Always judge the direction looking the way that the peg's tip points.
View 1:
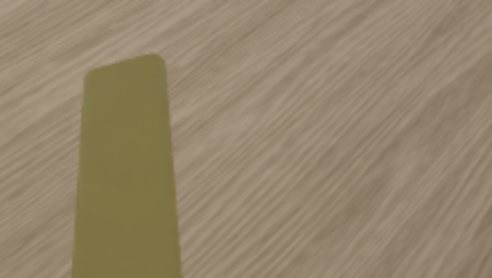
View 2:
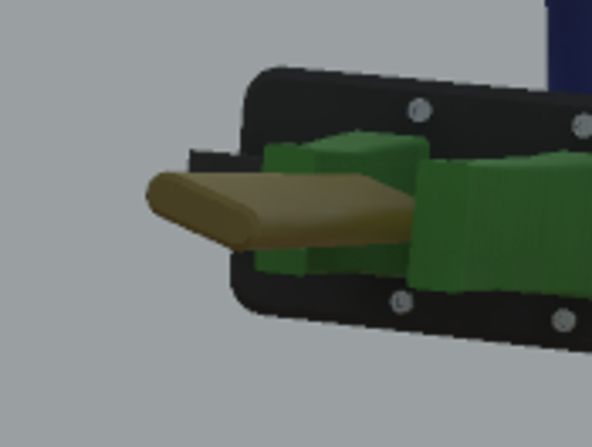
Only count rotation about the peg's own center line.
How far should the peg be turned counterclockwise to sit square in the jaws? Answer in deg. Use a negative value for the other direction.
-17.3

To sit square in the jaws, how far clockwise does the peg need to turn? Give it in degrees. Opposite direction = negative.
17.3

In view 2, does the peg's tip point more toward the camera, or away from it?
Toward
